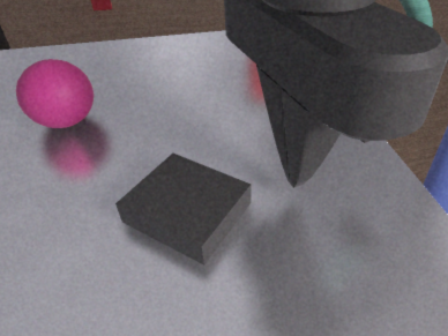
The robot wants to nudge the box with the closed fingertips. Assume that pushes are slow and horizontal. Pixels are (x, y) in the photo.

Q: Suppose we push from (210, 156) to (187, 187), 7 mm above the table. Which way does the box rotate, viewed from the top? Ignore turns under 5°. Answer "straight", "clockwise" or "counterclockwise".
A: counterclockwise
